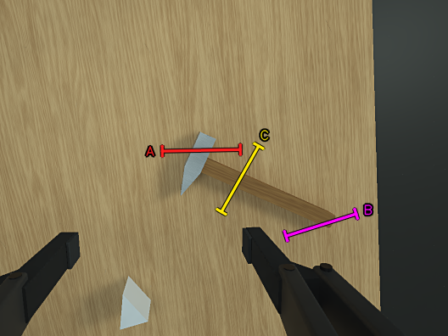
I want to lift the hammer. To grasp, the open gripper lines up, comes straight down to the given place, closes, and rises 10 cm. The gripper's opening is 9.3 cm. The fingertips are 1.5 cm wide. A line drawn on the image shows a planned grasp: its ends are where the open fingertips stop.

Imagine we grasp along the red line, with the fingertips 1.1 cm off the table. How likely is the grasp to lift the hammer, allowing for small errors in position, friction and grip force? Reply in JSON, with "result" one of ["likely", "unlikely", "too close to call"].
{"result": "likely"}
